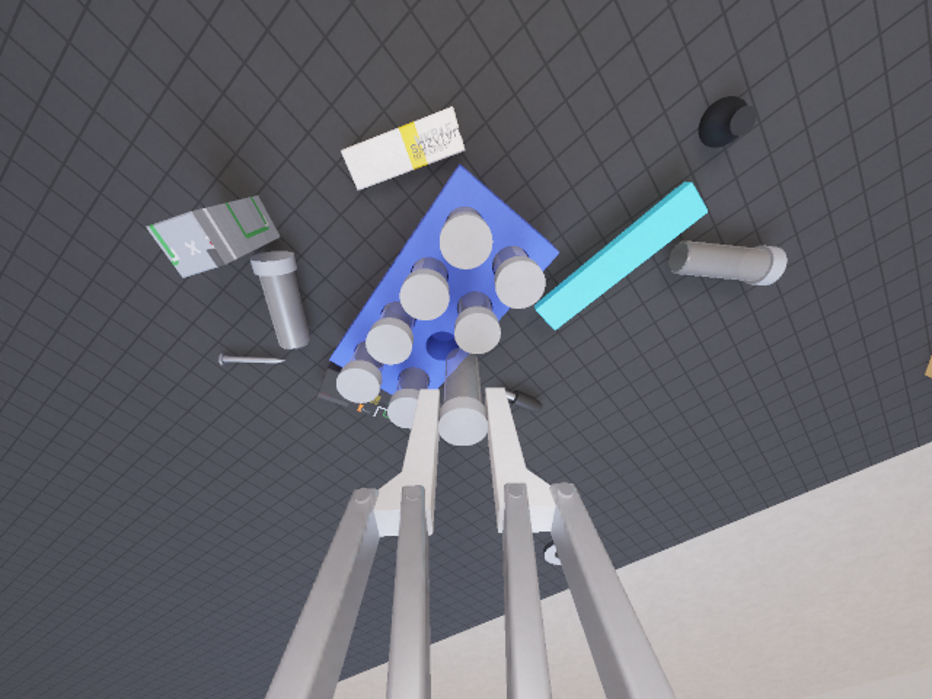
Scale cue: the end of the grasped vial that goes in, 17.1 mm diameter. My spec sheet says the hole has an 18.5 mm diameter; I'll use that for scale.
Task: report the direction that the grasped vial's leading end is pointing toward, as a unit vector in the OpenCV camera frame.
[-0.02, -0.50, 0.86]
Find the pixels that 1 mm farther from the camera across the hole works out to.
1.6
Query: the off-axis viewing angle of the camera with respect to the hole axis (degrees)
30
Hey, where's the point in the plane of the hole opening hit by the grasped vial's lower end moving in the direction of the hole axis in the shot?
(461, 353)
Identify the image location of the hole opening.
(442, 346)
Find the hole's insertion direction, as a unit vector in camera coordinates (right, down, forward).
[-0.02, -0.50, 0.86]
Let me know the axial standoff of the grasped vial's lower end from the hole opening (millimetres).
7.7
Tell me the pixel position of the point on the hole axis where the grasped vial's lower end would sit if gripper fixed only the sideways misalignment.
(442, 353)
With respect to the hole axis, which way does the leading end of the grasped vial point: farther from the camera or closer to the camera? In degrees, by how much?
0°
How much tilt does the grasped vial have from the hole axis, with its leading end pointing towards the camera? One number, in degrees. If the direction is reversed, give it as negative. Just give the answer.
0
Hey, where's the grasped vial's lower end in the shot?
(461, 360)
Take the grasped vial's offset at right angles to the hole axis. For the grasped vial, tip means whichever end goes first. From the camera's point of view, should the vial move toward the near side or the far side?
Toward the near side.
